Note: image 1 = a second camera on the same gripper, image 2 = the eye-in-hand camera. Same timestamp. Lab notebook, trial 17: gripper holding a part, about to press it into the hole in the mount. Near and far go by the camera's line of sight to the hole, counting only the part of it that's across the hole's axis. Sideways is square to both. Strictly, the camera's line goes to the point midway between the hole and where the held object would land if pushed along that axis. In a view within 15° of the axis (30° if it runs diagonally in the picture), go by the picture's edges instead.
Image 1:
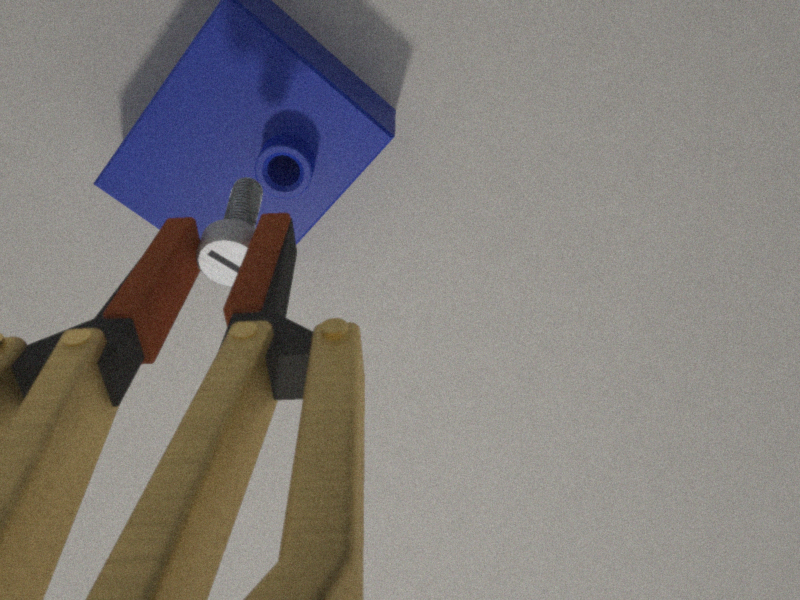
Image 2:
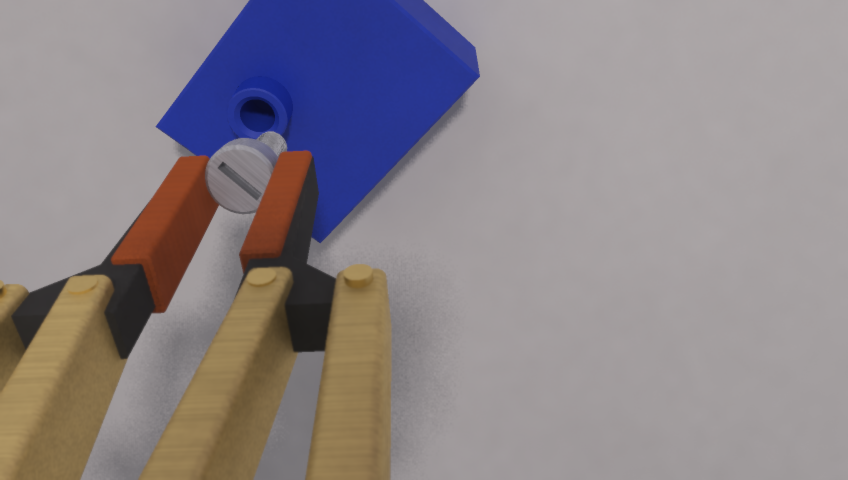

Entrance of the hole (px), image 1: (283, 172)
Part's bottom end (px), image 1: (248, 189)
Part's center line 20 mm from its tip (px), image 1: (236, 236)
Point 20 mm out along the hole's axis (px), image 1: (271, 201)
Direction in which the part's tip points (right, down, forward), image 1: [-0.01, -0.68, 0.73]
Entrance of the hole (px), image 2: (256, 117)
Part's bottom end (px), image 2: (271, 146)
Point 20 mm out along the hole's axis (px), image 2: (239, 149)
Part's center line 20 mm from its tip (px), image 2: (252, 168)
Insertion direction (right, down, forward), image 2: [0.00, -0.53, 0.85]
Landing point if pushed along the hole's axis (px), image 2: (282, 122)
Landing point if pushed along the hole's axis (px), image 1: (258, 167)

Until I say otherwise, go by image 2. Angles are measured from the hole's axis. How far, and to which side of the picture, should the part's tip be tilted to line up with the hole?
6° to the left

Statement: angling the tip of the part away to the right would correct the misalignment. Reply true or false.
false

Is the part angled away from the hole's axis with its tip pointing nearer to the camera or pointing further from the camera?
Further

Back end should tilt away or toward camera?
away
